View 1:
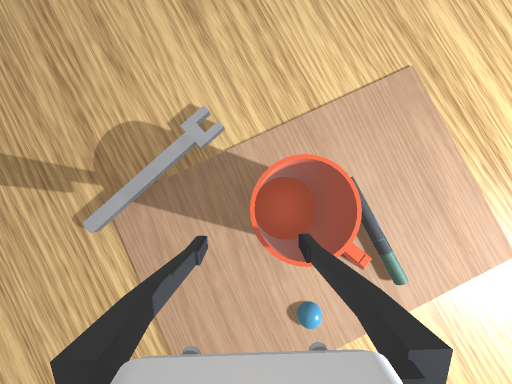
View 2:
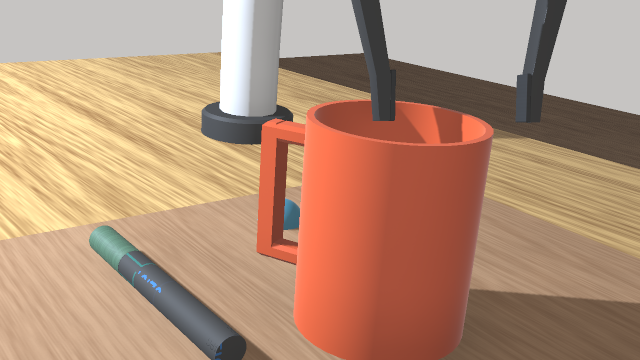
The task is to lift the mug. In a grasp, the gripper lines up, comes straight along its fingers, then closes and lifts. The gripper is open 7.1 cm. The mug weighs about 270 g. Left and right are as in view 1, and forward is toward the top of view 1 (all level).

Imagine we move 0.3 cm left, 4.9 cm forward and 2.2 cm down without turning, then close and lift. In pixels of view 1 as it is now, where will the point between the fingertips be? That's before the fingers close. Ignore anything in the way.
(249, 182)

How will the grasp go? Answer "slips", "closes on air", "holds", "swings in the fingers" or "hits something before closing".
holds

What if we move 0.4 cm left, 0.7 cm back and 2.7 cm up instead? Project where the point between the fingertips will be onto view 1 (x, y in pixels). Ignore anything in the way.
(247, 259)

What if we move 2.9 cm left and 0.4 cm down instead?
(217, 240)
